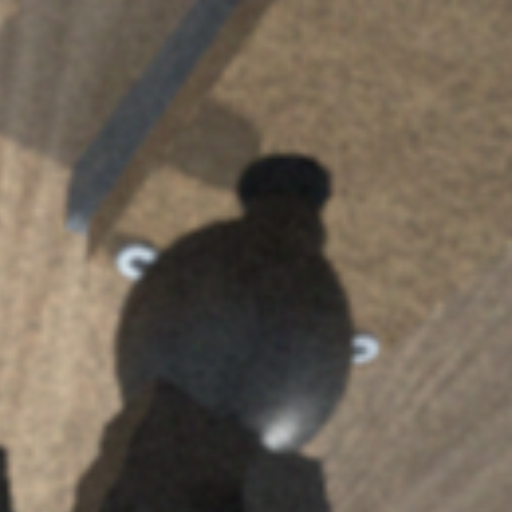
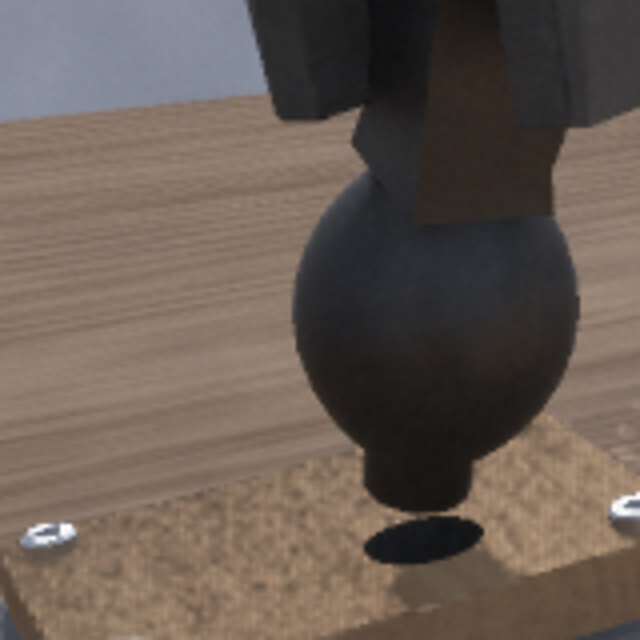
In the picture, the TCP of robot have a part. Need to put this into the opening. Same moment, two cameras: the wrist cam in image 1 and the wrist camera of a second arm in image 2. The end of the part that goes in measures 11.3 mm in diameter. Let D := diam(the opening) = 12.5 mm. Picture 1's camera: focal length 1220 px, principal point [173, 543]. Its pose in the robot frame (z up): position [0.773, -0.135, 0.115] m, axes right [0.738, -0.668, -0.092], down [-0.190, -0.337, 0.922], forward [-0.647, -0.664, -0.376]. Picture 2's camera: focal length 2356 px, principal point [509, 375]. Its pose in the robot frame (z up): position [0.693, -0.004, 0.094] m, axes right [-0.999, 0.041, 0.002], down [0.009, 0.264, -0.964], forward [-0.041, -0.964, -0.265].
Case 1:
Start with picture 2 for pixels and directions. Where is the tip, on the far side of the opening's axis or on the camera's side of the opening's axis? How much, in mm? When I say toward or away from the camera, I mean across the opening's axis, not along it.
far side, 0.2 mm
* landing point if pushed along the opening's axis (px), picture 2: [424, 539]
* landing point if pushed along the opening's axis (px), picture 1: [284, 190]
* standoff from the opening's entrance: 6.0 mm
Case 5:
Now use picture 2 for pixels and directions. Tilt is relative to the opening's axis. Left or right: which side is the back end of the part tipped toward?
Right
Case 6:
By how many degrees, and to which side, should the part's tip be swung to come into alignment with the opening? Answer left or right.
13 degrees, right
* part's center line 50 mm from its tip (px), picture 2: [468, 25]
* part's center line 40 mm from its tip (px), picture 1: [178, 480]
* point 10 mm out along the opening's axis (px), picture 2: [408, 449]
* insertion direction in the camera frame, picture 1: [0.02, -0.87, 0.50]
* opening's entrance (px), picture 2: [423, 540]
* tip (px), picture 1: [285, 225]
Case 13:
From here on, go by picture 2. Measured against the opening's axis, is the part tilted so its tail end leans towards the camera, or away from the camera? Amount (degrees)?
towards, 13°
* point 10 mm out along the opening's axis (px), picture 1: [286, 248]
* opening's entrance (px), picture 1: [284, 189]
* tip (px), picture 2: [415, 485]
